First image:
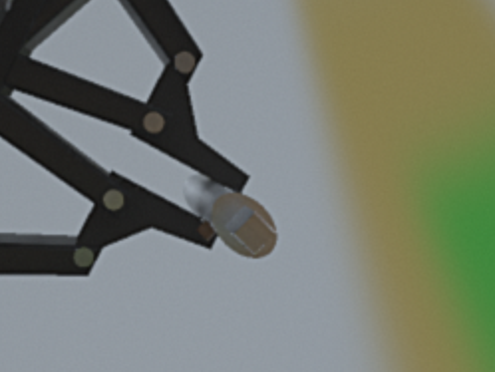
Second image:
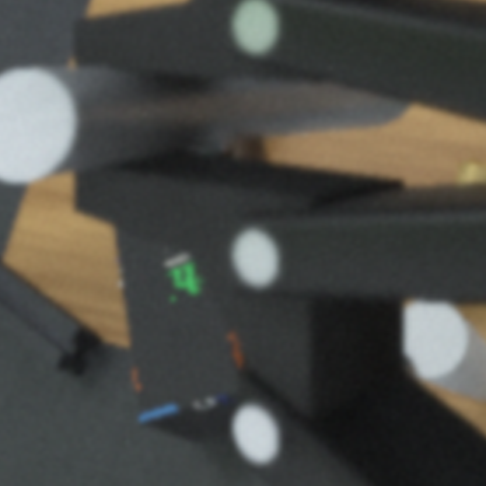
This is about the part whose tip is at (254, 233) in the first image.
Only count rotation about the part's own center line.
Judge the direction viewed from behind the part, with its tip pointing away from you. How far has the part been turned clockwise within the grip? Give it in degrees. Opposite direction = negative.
-16
